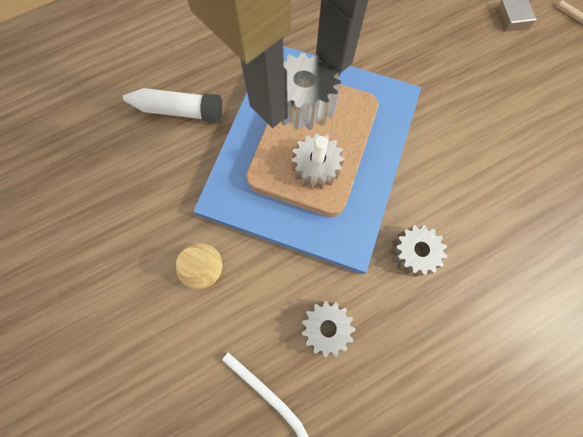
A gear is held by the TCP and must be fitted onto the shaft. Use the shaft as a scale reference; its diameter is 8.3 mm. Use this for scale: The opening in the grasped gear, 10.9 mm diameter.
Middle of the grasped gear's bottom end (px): x=302, y=103
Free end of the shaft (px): x=320, y=141
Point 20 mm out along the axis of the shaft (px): x=324, y=123
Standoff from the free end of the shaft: 30.0 mm
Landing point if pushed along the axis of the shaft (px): x=300, y=132
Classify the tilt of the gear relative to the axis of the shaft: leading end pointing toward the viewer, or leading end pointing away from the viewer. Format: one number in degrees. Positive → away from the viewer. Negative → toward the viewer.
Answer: -9.1
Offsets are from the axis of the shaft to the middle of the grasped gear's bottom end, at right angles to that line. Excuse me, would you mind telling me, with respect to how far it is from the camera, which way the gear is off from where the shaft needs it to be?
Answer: Too far from the camera
